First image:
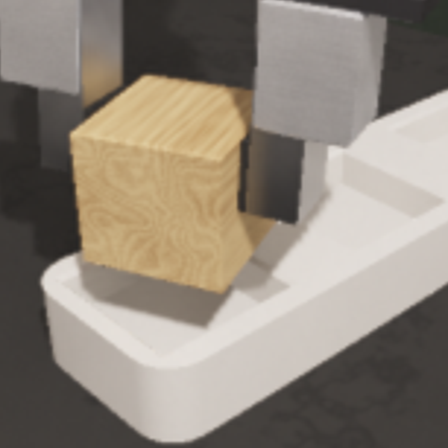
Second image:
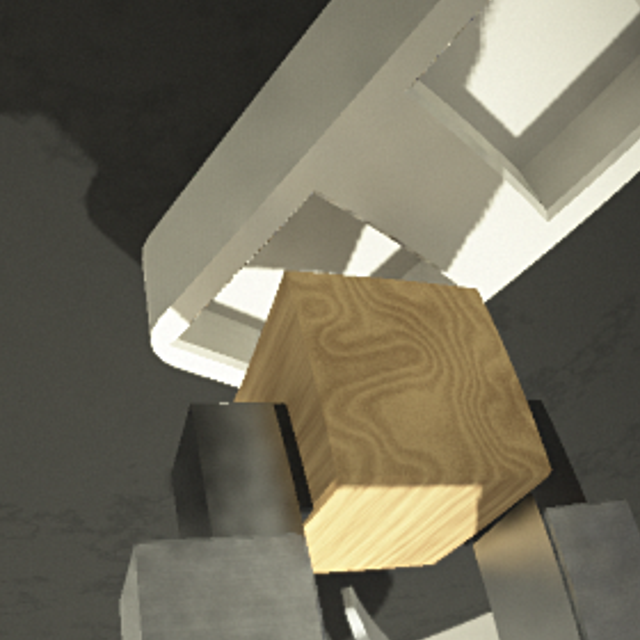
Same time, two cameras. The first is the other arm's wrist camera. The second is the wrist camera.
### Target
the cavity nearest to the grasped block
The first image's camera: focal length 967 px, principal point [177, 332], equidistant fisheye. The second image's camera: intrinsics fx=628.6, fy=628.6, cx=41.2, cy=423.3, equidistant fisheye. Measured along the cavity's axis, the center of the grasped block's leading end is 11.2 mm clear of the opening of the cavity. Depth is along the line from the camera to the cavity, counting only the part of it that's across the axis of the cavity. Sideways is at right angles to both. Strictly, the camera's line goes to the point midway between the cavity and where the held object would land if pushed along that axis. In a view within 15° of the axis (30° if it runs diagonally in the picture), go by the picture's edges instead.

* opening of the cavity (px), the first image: [175, 280]
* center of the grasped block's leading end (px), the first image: [184, 240]
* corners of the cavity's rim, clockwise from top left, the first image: [61, 278], [185, 220], [291, 282], [162, 352]
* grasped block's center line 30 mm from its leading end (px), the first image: [180, 143]
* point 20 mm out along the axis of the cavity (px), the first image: [171, 219]
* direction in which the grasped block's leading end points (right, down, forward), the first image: [0.04, 0.79, 0.61]
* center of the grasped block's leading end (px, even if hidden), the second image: [349, 346]
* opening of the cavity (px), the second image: [323, 314]
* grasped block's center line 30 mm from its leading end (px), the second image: [386, 483]
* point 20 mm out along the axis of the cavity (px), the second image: [346, 393]
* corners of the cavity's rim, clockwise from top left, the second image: [315, 197], [461, 289], [324, 396], [176, 343]
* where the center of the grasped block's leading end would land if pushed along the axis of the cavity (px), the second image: [335, 303]
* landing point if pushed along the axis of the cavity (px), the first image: [186, 274]
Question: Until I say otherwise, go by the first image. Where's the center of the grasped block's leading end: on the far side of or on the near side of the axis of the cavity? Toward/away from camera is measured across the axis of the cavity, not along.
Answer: far side
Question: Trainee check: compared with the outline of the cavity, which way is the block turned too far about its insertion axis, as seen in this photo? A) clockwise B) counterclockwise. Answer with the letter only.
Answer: B
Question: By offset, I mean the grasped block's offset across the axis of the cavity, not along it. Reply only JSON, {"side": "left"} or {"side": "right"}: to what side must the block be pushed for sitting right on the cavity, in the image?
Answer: {"side": "left"}
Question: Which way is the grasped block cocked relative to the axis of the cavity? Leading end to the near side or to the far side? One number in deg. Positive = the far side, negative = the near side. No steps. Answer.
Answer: 0.0
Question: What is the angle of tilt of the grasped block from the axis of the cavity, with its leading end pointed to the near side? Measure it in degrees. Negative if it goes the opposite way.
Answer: 0.0
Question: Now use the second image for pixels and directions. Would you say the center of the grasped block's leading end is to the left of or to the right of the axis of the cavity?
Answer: right
